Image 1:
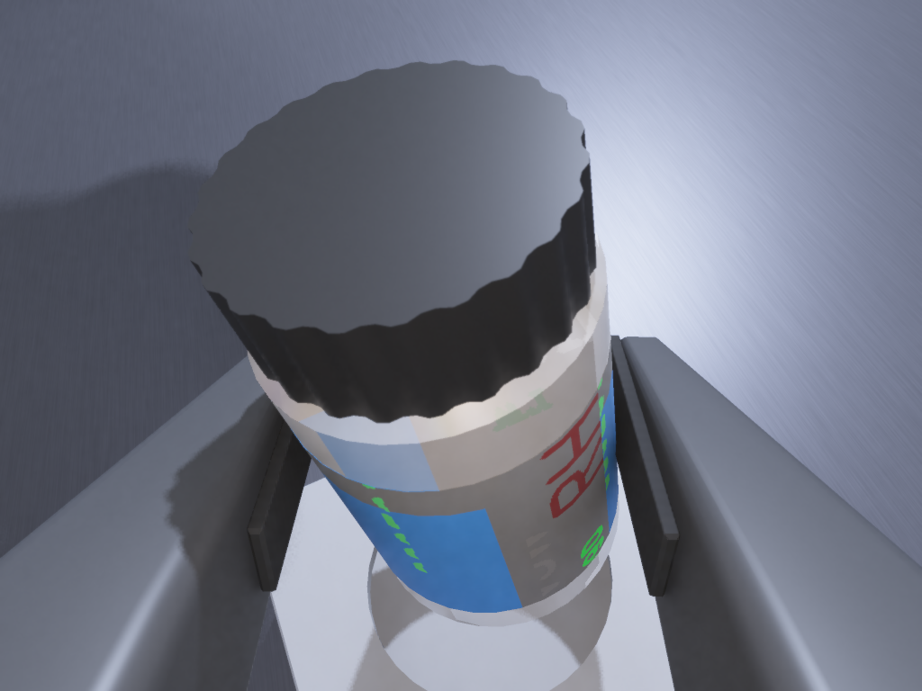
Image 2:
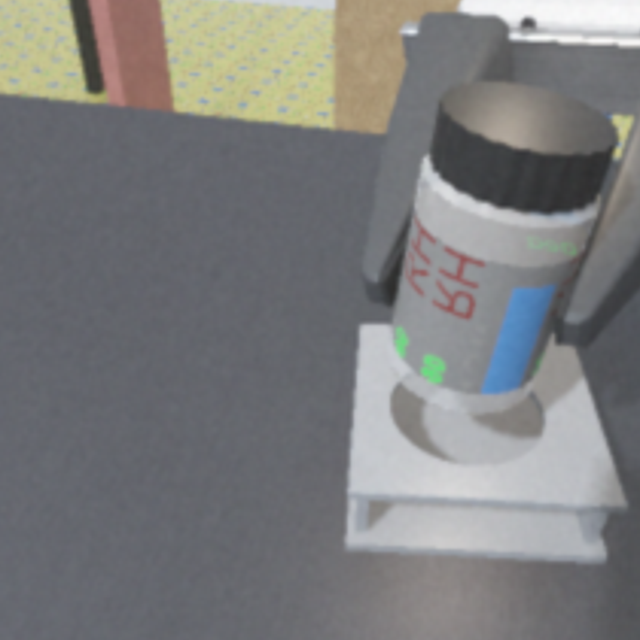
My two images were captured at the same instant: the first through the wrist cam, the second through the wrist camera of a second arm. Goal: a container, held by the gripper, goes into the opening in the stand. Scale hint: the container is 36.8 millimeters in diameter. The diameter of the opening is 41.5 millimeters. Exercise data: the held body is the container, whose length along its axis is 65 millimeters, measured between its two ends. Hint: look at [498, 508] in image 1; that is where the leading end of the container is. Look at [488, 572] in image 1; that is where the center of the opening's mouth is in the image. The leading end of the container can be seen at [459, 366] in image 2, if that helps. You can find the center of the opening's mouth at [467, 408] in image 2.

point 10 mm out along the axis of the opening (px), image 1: [483, 548]
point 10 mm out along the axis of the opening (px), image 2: [471, 380]
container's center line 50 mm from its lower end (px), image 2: [509, 186]
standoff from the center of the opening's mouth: 16.2 mm
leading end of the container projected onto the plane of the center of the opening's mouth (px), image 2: [451, 413]
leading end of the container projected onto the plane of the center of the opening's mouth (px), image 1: [504, 550]
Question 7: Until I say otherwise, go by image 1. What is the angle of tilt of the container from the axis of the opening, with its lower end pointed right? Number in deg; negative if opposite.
5
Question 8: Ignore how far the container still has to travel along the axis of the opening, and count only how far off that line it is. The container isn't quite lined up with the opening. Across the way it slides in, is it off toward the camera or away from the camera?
away
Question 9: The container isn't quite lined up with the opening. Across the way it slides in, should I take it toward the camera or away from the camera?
toward
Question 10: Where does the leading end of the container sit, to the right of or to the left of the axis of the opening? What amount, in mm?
right, 3.3 mm
